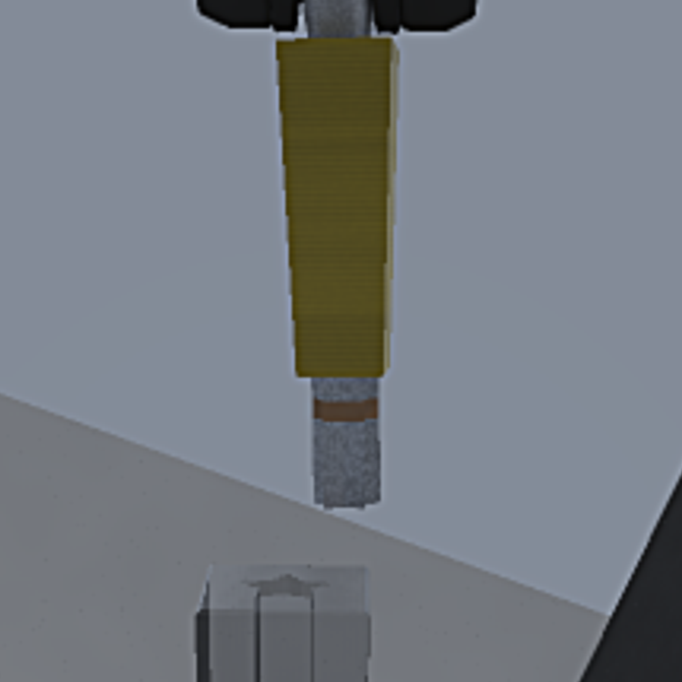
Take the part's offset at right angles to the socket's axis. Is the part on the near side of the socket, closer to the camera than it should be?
No
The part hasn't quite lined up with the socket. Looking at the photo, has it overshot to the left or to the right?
It has overshot to the right.
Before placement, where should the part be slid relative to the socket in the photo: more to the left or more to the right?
It should be slid more to the left.
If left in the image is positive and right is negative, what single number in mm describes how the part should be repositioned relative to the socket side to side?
+6 mm
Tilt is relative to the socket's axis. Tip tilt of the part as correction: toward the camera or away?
As correction, the tip should be tilted 5° away from the camera.
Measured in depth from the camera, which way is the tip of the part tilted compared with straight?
Toward the camera
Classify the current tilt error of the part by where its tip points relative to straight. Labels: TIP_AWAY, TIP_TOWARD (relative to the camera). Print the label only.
TIP_TOWARD
